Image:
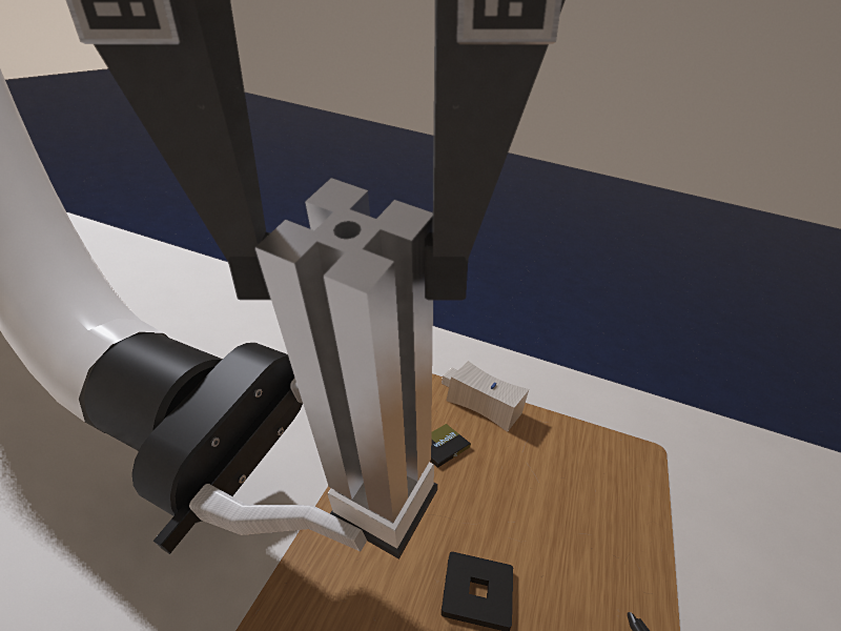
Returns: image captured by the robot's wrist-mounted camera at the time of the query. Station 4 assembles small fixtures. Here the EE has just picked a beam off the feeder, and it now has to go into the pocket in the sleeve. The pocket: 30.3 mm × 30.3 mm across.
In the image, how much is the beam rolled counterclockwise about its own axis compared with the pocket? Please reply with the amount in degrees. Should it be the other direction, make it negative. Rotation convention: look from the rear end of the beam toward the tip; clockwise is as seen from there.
0
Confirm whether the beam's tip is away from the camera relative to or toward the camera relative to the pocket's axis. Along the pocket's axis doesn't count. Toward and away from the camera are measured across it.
Toward
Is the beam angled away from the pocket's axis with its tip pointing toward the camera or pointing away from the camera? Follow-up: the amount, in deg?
0°
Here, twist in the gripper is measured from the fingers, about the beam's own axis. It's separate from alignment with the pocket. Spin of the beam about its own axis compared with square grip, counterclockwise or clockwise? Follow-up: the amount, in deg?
29° clockwise
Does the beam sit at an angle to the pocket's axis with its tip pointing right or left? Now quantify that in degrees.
0°
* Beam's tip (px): [380, 472]
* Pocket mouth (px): [381, 478]
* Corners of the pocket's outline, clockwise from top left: [371, 437], [427, 466], [393, 523], [334, 491]
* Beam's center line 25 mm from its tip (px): [376, 442]
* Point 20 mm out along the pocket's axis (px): [378, 457]
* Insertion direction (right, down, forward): [0.01, 0.66, 0.75]
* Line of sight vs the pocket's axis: 25°
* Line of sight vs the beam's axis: 26°
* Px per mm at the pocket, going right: 2.2
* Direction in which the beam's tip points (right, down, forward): [0.00, 0.65, 0.76]
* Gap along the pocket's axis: 27.4 mm
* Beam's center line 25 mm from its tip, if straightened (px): [376, 442]
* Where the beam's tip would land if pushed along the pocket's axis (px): [384, 500]
